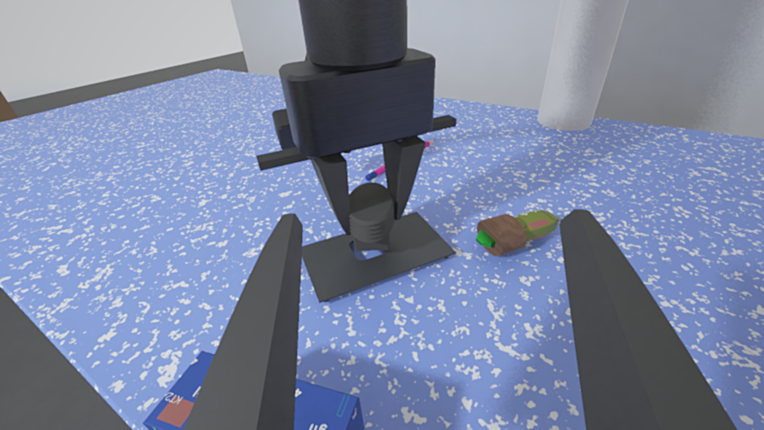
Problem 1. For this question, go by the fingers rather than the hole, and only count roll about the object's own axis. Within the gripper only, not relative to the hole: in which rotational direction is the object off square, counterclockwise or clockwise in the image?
Clockwise
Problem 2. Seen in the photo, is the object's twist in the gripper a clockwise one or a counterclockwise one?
It's a clockwise twist.
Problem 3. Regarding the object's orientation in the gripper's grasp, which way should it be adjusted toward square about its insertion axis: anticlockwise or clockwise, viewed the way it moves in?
Anticlockwise
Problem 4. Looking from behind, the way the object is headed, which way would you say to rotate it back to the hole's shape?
Counterclockwise.
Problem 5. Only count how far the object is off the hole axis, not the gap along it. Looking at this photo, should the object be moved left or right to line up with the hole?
It should be moved left.
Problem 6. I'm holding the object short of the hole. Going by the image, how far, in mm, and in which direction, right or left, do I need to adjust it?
4.4 mm, left
